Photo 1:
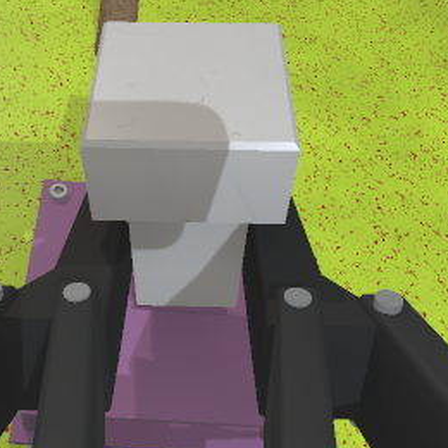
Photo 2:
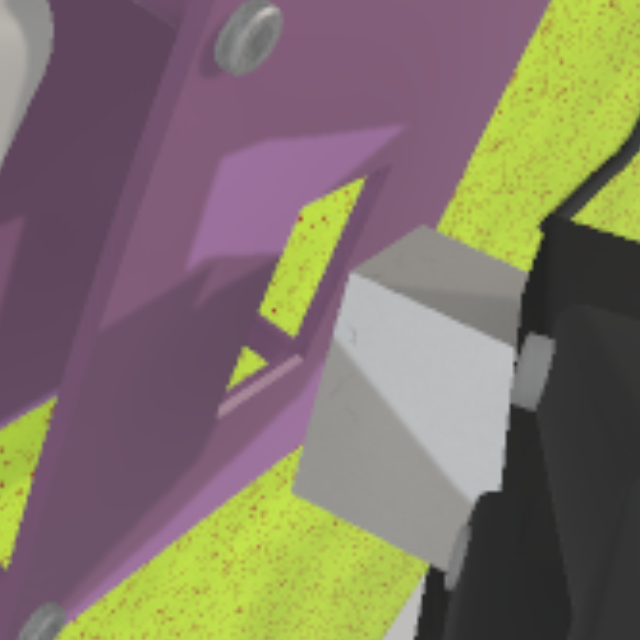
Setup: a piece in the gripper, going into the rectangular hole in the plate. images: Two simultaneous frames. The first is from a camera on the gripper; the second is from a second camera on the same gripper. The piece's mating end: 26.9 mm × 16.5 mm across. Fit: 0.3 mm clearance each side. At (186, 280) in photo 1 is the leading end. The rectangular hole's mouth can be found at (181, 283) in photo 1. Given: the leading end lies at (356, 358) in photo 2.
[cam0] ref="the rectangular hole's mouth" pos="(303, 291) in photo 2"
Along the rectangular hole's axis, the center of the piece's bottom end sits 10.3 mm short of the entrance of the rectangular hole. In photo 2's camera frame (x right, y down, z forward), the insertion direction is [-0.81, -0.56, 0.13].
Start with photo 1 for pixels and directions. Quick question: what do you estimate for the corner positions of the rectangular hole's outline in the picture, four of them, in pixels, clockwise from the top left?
(136, 255), (225, 263), (228, 313), (134, 306)

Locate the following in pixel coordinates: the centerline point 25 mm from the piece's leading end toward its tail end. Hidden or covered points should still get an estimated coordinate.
(188, 225)

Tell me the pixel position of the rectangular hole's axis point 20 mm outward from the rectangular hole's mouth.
(193, 247)

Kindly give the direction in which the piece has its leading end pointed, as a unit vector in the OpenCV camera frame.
[0.01, 0.66, 0.75]

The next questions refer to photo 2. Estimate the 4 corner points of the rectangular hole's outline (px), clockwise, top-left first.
(304, 212), (388, 169), (302, 357), (220, 413)

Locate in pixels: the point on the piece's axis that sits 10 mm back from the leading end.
(439, 398)

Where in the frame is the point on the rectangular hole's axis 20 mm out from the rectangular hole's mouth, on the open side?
(450, 394)

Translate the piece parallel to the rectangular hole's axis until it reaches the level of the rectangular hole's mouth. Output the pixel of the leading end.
(280, 304)

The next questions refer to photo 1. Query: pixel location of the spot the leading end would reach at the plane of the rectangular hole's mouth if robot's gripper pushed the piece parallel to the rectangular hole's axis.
(181, 297)

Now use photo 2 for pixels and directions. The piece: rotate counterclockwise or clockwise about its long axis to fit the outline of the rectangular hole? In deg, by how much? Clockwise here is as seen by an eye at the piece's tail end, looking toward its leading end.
1.7° counterclockwise

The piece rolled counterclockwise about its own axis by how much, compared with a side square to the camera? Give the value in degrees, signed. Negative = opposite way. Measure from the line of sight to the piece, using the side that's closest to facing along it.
+31.1

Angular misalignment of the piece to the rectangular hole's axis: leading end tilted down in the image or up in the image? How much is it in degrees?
8.9° down

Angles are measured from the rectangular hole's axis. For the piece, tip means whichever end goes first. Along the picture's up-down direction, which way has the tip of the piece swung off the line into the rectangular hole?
Downward

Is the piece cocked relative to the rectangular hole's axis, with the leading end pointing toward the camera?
no

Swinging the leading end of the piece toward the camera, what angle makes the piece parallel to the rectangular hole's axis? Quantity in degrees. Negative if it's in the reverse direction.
+2.9

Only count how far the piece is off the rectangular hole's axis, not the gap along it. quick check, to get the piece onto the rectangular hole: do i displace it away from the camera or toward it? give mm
away from the camera, 3.9 mm

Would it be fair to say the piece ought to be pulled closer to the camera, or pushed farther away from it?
pushed
